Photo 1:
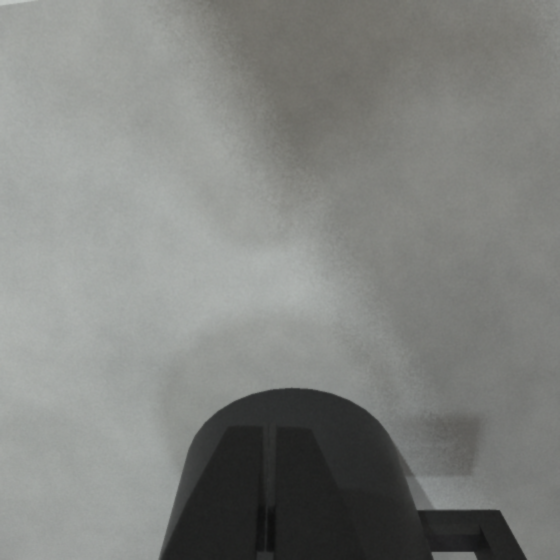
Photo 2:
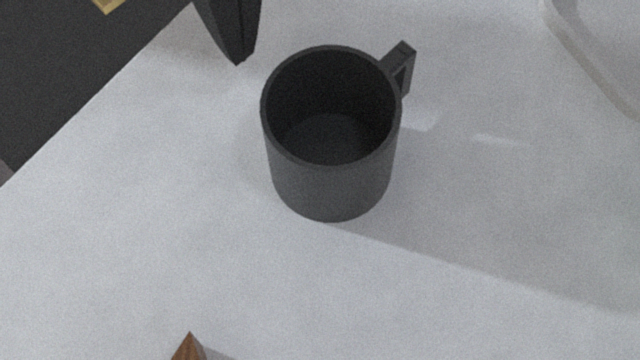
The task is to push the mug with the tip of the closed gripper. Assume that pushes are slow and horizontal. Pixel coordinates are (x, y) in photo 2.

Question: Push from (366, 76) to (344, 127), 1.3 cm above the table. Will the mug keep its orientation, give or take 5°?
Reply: Yes.
